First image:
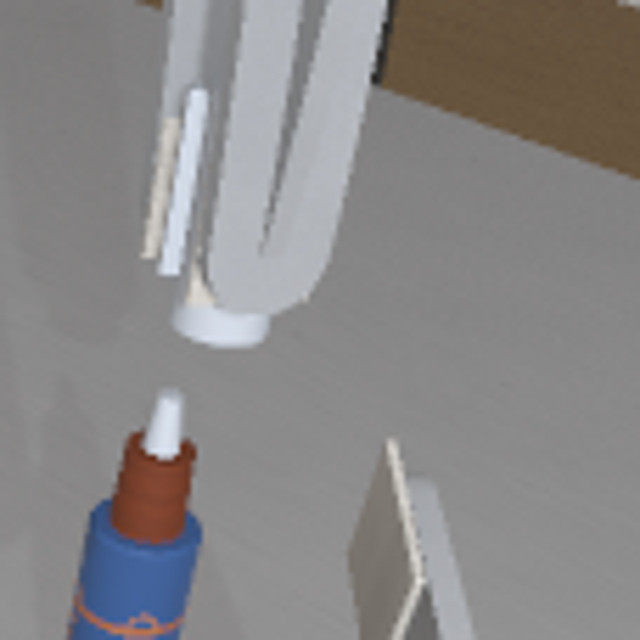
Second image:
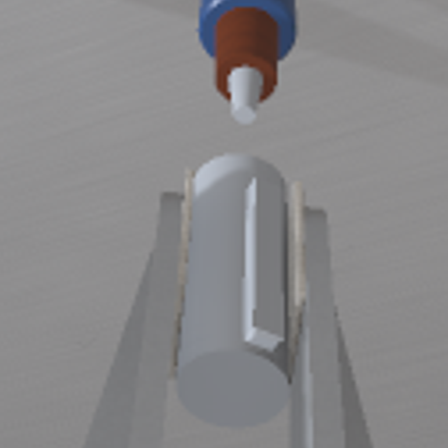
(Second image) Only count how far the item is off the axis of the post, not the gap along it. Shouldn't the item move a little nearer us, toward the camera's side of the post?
Yes

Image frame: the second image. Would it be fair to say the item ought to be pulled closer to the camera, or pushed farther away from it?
pulled
